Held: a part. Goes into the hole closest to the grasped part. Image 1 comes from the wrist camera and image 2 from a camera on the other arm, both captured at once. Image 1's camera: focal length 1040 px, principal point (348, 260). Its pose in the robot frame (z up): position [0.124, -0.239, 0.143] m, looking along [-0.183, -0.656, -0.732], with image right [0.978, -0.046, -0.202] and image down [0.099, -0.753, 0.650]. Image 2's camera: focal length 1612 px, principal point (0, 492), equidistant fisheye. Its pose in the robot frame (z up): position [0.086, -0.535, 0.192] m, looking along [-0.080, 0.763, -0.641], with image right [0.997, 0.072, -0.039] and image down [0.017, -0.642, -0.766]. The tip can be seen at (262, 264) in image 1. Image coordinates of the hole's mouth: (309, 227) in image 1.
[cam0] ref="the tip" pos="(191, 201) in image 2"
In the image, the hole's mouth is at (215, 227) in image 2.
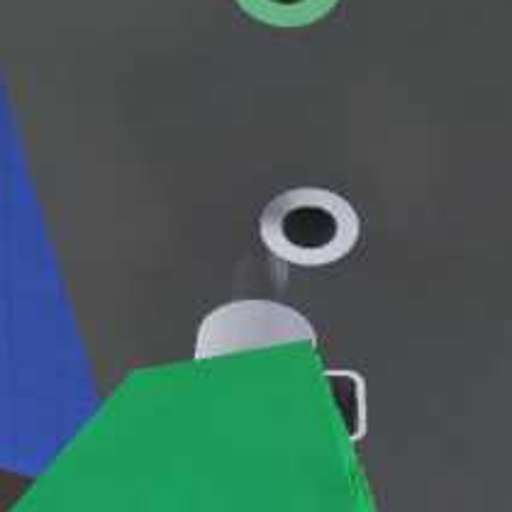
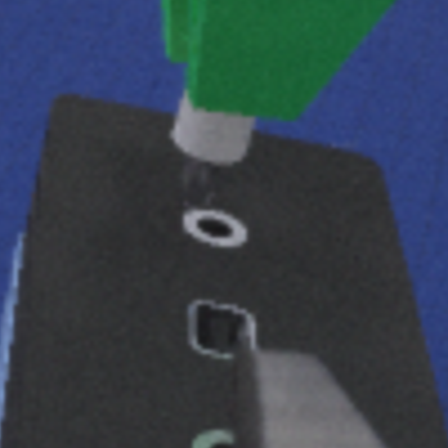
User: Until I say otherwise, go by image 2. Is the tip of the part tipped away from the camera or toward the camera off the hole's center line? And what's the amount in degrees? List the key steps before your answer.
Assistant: Tip at (191, 201)
10 mm back along its center line: (207, 148)
If it were straight, that would be at (206, 147)
The difference has a component of 1.0 px toward the camera
At about 2.84 px/mm, that's 1.0 / 2.84 = 0.4 mm
Its back end leans asin(0.4 / 10) = 2° that way, so its tip points away from the camera
Answer: Away, 2°

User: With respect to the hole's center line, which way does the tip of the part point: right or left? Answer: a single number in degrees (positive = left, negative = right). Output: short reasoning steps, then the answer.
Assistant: Tip at (191, 201)
10 mm back along its center line: (207, 148)
If it were straight, that would be at (206, 147)
The difference has a component of 1.0 px right
At about 6.44 px/mm, that's 1.0 / 6.44 = 0.2 mm
Its back end leans asin(0.2 / 10) = 1° that way, so its tip points left
Answer: 1

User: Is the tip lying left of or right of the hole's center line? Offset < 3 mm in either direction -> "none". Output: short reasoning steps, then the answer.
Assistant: Tip at (191, 201), hole at (215, 227)
Gap along the axis ≈ 4.6 mm
Pushed straight in, it lands at (185, 225)
Its miss has a component of 29.4 px left
Scale that way ≈ 6.23 px/mm
Offset = 29.4 / 6.23 = 4.7 mm
Answer: Left

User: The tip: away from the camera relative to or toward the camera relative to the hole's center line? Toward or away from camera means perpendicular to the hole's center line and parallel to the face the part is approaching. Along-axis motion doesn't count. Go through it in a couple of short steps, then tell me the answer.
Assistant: Image 2: tip at (191, 201), hole at (215, 227)
Image 1: tip at (262, 264), hole at (309, 227)
Let g be the gap along the axis, d the offset away from image 2's camera, and s the offset to the right in image 2
s ≈ -4.7 mm
In image 2 it looks 3.0 mm out along the axis: 0.87 g + 0.49 d + 0.01 s = 3.0
In image 1 it looks 4.1 mm out along the axis: 0.63 g - 0.77 d + 0.05 s = 4.1
Solving: g = 4.6 mm, d = -1.9 mm
Answer: Toward
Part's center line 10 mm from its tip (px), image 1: (257, 333)
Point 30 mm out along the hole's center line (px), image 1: (300, 446)
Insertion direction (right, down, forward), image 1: [0.00, -0.66, 0.75]
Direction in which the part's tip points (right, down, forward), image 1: [-0.01, -0.68, 0.73]
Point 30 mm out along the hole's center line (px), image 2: (261, 63)
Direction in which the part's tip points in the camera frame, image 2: [-0.17, 0.72, 0.67]
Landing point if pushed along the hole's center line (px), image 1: (264, 236)

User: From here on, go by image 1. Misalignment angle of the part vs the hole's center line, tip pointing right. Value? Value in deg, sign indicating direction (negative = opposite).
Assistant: -1
